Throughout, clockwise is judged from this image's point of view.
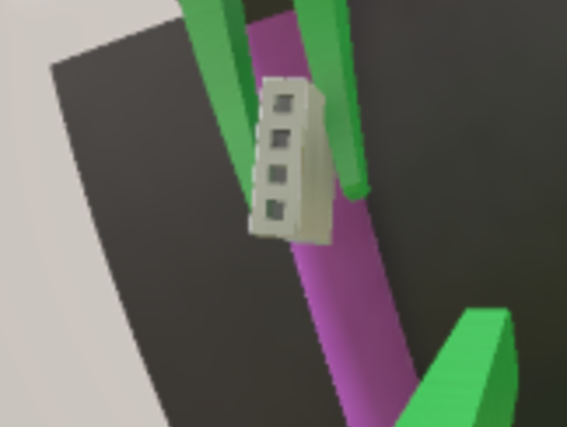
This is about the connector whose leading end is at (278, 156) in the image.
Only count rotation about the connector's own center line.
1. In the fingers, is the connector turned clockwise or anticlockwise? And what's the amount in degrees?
clockwise, 20 degrees
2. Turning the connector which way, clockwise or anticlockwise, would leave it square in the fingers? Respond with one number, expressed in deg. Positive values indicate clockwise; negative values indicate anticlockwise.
-20
